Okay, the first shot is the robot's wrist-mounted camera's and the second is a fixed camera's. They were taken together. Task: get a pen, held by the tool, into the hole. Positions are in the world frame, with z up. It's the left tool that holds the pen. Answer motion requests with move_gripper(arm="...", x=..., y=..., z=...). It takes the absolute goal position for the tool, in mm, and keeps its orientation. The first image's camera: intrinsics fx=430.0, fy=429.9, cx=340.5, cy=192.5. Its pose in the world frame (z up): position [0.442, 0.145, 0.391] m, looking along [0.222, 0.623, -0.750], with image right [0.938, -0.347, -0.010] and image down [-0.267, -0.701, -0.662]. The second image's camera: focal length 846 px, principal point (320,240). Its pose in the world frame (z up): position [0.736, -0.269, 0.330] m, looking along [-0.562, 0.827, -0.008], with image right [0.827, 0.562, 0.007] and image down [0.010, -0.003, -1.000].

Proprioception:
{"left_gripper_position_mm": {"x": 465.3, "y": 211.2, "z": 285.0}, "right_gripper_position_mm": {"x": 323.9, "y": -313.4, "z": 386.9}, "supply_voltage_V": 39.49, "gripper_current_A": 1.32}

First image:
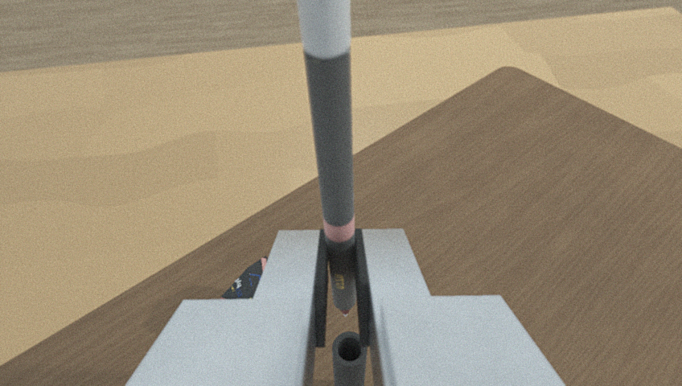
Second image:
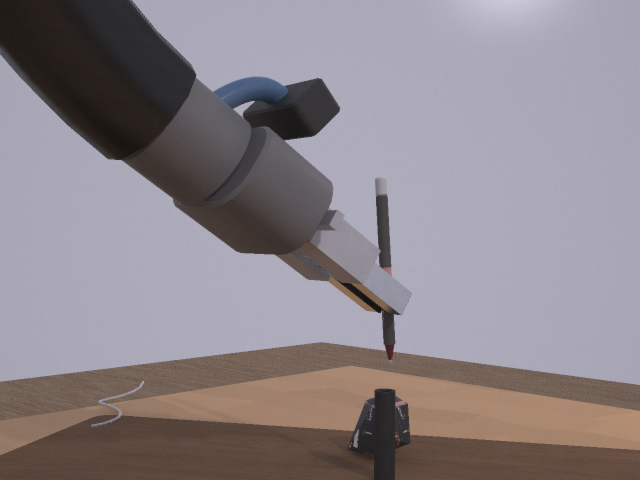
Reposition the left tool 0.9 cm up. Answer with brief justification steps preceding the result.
Now at {"x": 465.3, "y": 211.2, "z": 285.0}
Move by {"x": 0.0, "y": 0.0, "z": 9.0}
x: 465.3 + 0.0 = 465.3
y: 211.2 + 0.0 = 211.2
z: 285.0 + 9.0 = 294.0
Answer: move_gripper(arm="left", x=465.3, y=211.2, z=294.0)
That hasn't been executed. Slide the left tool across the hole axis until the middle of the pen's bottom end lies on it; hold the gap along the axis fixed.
move_gripper(arm="left", x=464.7, y=205.2, z=285.0)
